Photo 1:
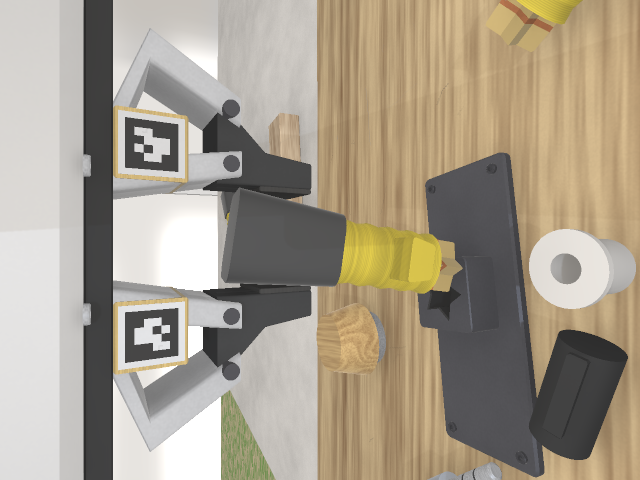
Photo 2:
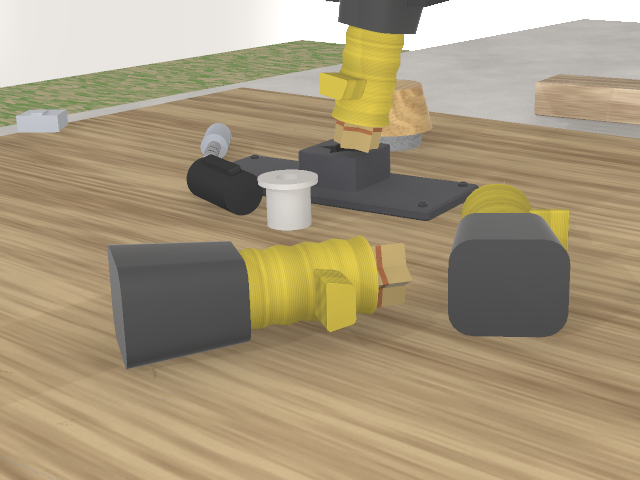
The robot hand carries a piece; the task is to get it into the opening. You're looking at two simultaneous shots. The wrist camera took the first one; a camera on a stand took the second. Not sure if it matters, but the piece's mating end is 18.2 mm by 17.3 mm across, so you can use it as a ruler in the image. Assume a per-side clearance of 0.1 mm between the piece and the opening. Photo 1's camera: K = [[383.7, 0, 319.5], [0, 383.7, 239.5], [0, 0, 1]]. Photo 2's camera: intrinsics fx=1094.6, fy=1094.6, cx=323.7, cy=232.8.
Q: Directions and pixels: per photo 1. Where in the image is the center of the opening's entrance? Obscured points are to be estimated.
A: (440, 294)
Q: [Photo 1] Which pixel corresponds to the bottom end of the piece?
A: (447, 266)
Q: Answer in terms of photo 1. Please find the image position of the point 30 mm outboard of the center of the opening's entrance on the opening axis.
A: (376, 299)
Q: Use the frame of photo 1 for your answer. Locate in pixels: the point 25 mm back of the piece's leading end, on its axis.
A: (387, 258)
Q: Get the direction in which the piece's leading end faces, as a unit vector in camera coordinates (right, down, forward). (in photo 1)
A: [0.94, 0.14, 0.30]
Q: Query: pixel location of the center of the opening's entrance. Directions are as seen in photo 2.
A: (344, 147)
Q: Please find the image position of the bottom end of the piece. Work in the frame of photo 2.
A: (355, 146)
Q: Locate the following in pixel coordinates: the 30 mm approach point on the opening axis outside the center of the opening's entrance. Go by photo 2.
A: (342, 73)
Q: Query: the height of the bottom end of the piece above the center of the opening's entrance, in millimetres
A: 3.2
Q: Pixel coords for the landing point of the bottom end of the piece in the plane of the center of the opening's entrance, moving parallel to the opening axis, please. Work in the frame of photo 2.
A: (355, 154)
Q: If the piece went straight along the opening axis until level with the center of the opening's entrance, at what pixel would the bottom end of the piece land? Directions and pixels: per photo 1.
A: (453, 266)
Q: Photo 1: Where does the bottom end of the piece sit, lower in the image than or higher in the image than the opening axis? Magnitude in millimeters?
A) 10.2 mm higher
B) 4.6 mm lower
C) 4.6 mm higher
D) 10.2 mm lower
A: A
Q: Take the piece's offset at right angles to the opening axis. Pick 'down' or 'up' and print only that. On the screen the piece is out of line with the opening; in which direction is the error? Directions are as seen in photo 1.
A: up
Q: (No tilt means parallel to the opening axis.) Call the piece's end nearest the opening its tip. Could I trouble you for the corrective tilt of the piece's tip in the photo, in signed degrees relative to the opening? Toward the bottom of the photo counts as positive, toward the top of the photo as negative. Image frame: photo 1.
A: -10°
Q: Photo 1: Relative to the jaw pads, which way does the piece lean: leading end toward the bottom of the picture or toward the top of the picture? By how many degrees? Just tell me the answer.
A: 8° down
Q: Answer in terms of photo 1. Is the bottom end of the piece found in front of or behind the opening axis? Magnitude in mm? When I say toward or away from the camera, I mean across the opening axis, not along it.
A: 8.6 mm in front
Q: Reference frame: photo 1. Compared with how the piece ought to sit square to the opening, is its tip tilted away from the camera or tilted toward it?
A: Toward it
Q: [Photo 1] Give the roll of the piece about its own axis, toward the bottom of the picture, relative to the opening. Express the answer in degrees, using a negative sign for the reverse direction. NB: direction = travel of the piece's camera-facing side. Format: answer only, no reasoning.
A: +7
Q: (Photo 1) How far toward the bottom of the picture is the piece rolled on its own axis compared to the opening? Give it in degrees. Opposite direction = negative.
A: +7
